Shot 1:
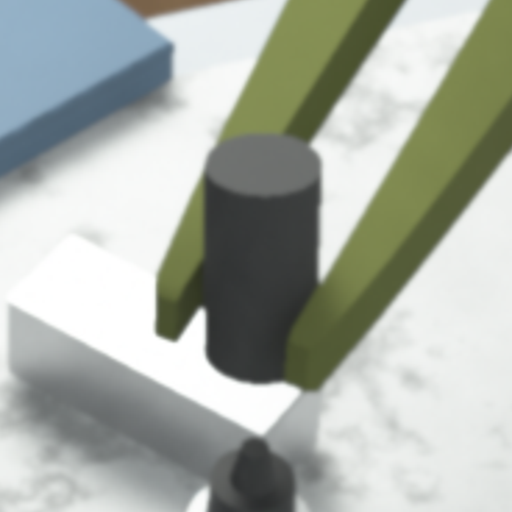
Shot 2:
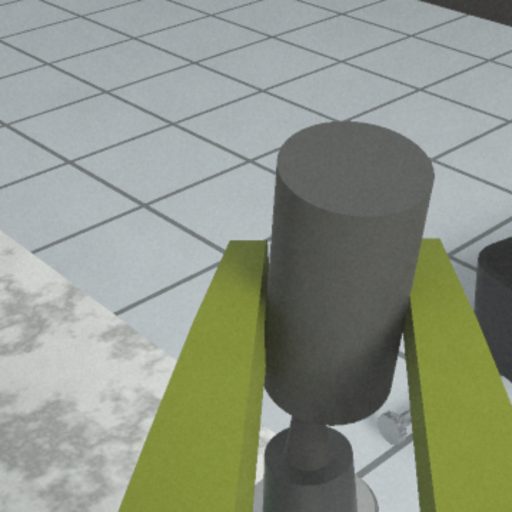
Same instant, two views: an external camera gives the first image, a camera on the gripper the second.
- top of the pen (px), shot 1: (255, 447)
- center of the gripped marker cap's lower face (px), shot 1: (259, 354)
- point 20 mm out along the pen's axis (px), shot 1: (262, 348)
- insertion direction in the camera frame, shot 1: [0.05, 0.71, 0.70]
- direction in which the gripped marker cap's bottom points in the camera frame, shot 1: [0.06, 0.84, 0.54]
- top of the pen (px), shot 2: (307, 414)
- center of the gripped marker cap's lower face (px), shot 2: (326, 375)
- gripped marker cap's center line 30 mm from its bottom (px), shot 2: (355, 172)
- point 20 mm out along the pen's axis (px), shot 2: (302, 286)
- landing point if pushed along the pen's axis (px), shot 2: (328, 448)
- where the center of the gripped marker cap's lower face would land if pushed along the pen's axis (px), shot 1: (255, 410)
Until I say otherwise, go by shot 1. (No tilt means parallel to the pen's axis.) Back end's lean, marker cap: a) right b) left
b
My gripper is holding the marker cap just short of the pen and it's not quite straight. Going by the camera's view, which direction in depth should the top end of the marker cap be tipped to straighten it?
Toward the camera
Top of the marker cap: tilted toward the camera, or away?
Away
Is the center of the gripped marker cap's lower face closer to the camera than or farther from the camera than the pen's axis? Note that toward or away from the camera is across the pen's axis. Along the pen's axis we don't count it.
farther
